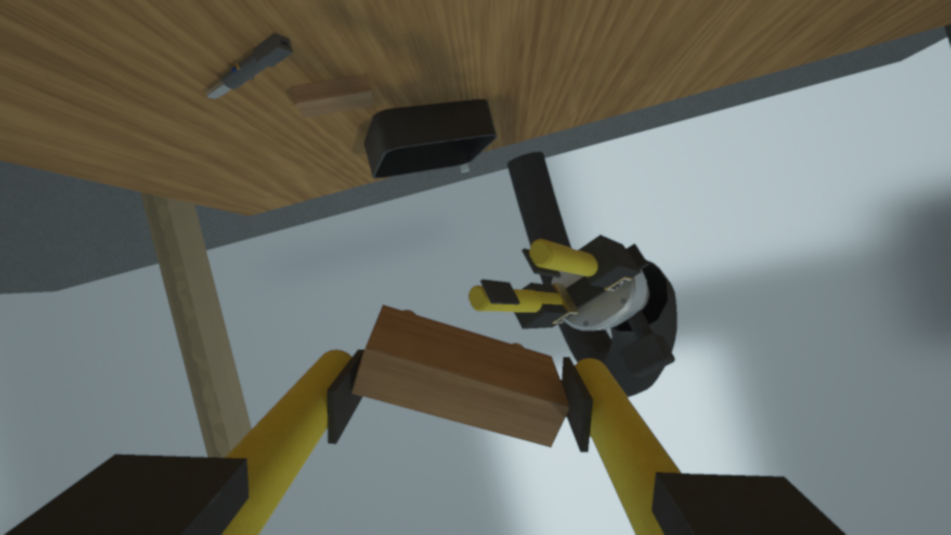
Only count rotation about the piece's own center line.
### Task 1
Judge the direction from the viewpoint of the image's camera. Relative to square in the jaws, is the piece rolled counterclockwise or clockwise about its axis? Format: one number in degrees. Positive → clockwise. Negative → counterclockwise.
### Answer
17

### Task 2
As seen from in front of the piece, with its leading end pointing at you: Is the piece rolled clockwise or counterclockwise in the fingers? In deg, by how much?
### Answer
counterclockwise, 17 degrees

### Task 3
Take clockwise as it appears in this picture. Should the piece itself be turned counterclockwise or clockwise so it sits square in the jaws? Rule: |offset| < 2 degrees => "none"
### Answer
counterclockwise

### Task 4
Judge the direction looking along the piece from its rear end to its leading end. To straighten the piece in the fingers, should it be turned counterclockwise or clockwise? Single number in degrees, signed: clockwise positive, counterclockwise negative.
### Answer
-17
